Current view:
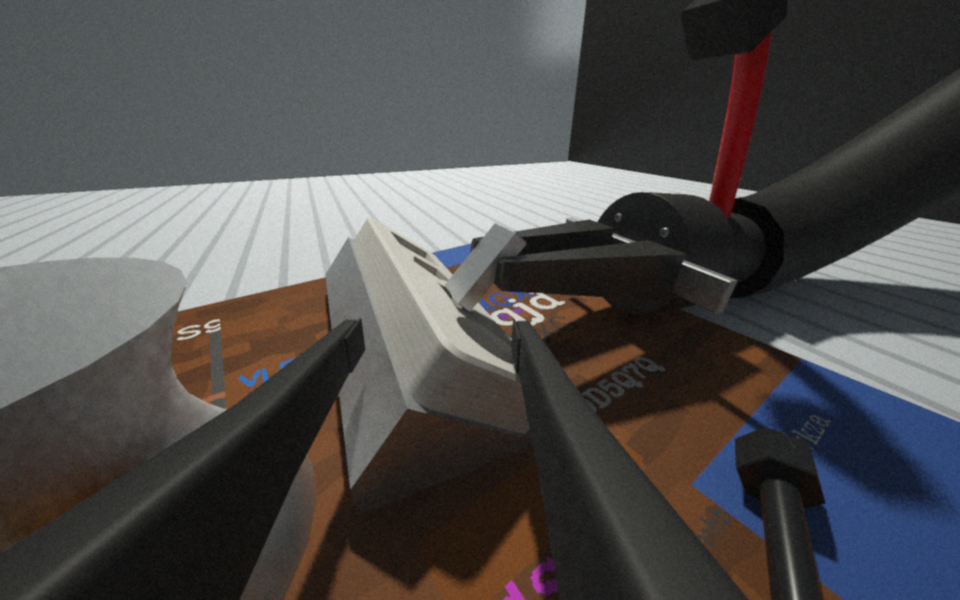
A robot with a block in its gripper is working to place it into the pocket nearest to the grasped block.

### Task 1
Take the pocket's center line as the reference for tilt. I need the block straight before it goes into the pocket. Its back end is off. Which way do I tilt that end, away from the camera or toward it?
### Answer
Toward the camera.
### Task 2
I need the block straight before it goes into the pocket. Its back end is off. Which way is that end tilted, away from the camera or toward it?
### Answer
Away from the camera.
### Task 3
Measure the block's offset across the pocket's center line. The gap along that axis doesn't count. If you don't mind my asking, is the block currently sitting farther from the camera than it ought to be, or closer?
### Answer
closer
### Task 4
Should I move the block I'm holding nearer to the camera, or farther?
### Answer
I should move it farther.
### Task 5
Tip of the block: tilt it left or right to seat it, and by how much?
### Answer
Right by 5°
